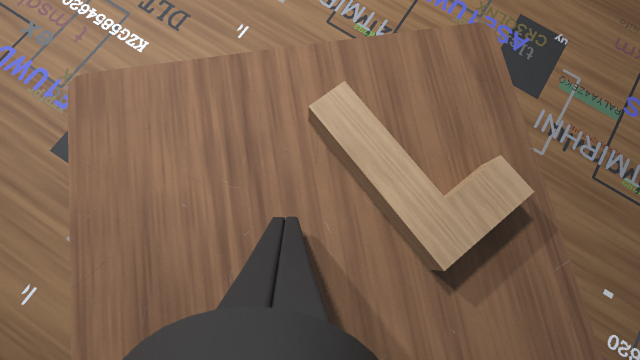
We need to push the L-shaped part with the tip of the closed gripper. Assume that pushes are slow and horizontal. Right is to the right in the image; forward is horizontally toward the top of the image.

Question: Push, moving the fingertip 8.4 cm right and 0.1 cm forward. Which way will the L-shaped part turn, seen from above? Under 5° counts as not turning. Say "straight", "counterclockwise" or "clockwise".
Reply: counterclockwise
